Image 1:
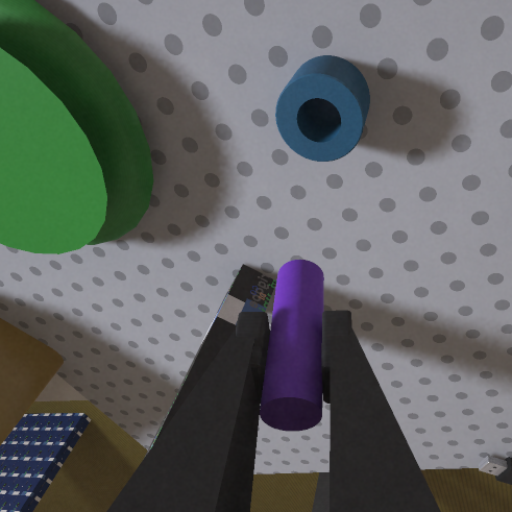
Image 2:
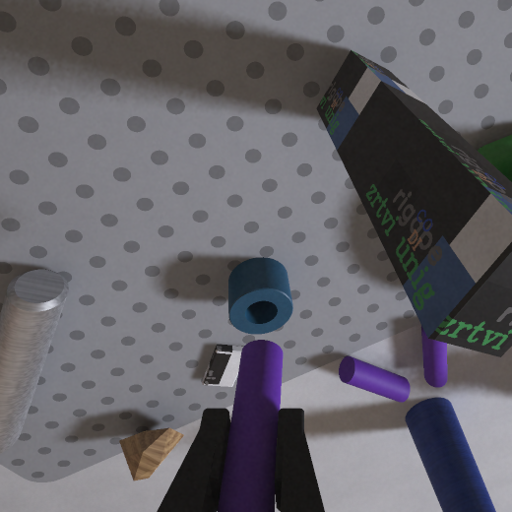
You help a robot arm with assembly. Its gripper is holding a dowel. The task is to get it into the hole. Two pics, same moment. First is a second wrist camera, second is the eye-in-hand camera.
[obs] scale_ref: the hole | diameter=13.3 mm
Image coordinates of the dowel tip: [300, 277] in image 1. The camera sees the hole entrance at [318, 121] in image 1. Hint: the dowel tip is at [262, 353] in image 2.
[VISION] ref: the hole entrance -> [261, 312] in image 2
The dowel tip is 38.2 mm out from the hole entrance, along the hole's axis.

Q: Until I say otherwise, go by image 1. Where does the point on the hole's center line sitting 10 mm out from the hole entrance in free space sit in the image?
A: [312, 135]

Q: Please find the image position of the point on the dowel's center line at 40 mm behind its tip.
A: [291, 408]

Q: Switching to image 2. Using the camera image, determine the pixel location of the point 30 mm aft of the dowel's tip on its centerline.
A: [250, 470]

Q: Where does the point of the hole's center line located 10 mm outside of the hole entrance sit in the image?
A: [263, 333]

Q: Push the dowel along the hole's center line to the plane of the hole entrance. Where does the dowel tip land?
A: [254, 262]

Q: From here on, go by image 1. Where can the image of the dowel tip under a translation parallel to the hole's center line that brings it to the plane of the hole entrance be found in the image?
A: [325, 202]

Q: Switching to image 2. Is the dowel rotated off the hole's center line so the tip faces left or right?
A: Right

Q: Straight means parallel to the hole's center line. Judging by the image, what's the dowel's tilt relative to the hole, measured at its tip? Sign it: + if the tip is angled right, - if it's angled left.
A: 10°

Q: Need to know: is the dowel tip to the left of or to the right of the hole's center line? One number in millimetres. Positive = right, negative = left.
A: -1.0

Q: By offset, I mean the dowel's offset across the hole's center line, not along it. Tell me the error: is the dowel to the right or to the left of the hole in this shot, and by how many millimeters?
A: To the left, 1.0 millimeters

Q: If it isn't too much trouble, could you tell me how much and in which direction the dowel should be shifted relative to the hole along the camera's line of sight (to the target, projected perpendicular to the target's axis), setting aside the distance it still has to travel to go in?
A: 27.6 mm away from the camera

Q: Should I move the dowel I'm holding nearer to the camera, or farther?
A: I should move it farther.

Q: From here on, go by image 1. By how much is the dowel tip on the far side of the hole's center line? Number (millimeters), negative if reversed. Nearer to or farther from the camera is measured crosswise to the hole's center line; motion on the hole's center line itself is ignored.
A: +25.2

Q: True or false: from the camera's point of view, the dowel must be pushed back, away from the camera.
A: False
